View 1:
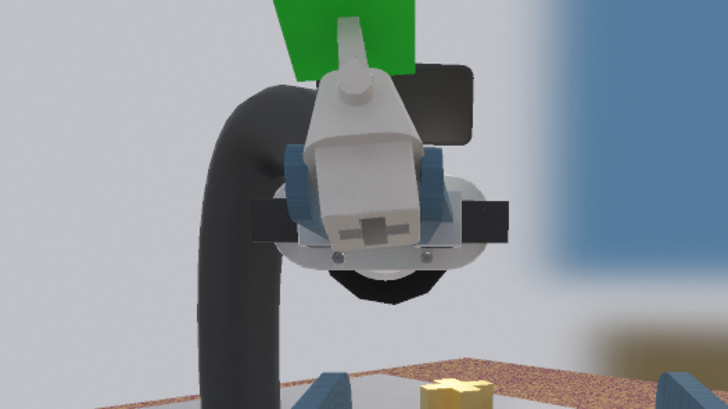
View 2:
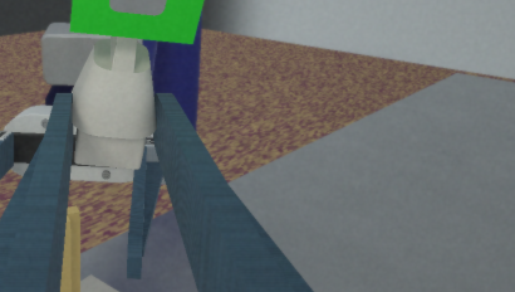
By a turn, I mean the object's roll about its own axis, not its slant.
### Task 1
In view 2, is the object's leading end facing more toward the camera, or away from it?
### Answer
Away
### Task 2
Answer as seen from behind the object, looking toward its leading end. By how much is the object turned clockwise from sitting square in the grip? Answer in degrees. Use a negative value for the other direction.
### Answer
+1
